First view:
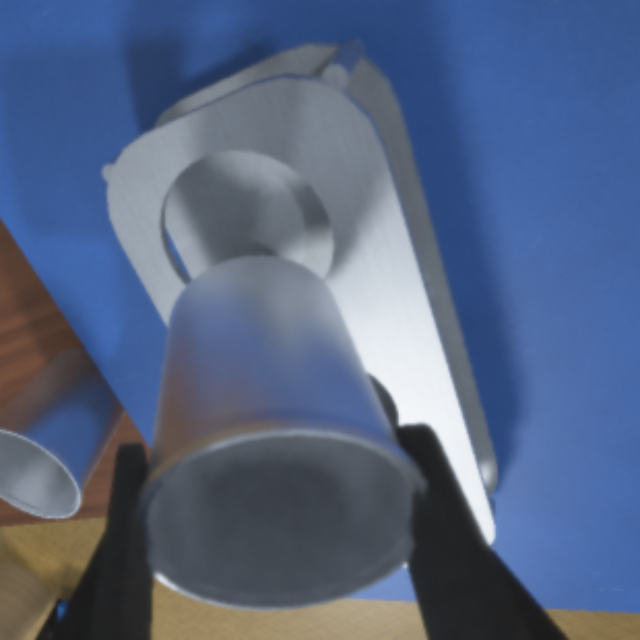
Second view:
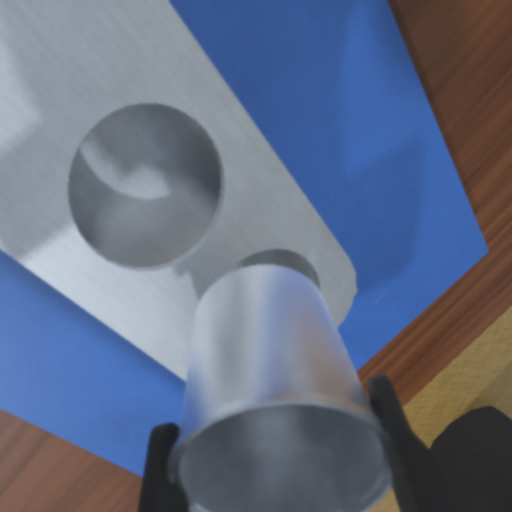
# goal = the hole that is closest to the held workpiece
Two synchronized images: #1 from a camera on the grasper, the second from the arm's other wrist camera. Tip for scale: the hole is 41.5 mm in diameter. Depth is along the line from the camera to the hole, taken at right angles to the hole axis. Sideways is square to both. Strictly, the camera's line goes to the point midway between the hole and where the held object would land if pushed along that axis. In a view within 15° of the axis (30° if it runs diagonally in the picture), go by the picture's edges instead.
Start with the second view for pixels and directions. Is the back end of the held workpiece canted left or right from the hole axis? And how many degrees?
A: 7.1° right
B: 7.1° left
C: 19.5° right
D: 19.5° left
D

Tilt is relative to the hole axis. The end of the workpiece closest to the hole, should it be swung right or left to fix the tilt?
It should be swung left.

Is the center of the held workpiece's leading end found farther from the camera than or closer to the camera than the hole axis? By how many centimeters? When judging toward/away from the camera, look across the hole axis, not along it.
Closer, 1.29 cm

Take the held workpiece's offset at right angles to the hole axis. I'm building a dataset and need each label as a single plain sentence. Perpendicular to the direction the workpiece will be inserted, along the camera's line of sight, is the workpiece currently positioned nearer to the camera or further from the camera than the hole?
It is positioned nearer to the camera.
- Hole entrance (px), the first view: (243,241)
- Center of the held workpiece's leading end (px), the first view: (252,332)
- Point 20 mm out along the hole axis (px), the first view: (214,287)
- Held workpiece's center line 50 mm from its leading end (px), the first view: (276,514)
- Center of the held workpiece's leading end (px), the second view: (260,323)
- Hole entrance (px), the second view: (264,310)
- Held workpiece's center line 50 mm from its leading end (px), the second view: (278,464)
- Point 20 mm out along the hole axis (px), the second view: (293,341)
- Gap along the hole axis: 1.89 cm
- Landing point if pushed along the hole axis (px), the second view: (234,294)
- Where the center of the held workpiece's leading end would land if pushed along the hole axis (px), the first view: (275,286)

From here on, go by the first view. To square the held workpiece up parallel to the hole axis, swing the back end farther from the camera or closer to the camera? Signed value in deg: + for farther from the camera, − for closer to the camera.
9.3

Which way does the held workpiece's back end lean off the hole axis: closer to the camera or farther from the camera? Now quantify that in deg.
Closer, 9.3°
